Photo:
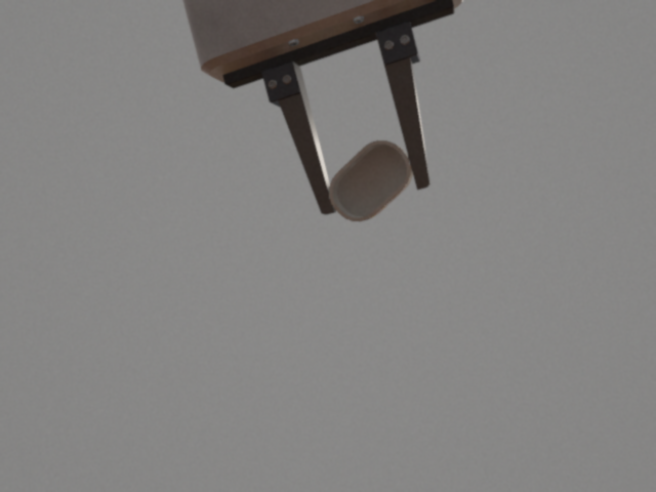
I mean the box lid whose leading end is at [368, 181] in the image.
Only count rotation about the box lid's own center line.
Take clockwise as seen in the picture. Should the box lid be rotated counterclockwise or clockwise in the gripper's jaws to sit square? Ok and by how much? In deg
clockwise, 27°
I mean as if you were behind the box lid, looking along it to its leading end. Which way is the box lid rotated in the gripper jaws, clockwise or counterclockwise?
clockwise
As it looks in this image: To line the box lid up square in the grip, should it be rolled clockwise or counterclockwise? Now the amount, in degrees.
clockwise, 27°
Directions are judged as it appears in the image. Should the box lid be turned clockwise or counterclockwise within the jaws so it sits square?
clockwise
